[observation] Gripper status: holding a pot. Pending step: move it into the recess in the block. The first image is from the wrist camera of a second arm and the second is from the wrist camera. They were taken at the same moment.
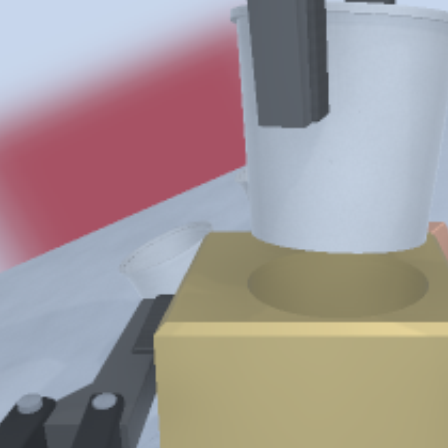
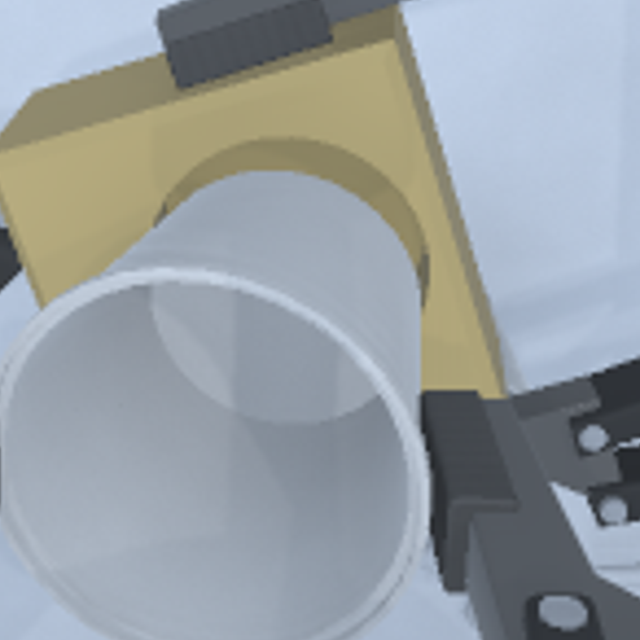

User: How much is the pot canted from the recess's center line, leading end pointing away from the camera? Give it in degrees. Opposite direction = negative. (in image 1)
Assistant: -7
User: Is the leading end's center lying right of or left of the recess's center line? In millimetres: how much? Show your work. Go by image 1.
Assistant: Leading end at (338, 233), recess at (337, 280)
Gap along the axis ≈ 12.1 mm
Pushed straight in, it lands at (338, 280)
Its miss has a component of 0.5 px right
Scale that way ≈ 4.0 px/mm
Offset = 0.5 / 4.0 = 0.1 mm
Final answer: 0.1 mm right
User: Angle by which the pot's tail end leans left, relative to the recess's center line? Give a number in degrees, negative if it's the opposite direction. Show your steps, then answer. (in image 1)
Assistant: Leading end at (338, 233)
50 mm back along its center line: (347, 26)
If it were straight, that would be at (339, 25)
The difference has a component of 8.0 px right
At about 4.31 px/mm, that's 8.0 / 4.31 = 1.9 mm
Its tail end leans asin(1.9 / 50) = 2° that way, so its leading end points left
Final answer: -2
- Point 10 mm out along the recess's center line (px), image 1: (337, 242)
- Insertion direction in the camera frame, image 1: [0.00, 0.97, 0.25]
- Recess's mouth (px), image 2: (286, 270)
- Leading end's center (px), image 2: (280, 302)
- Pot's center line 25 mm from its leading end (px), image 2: (244, 377)
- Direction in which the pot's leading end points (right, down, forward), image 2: [0.26, -0.33, 0.91]
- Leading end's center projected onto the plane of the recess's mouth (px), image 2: (285, 270)
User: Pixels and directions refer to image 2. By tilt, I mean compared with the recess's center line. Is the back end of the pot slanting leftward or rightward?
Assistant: It slants leftward.
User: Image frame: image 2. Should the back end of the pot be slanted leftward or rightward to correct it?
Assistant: It should be slanted rightward.
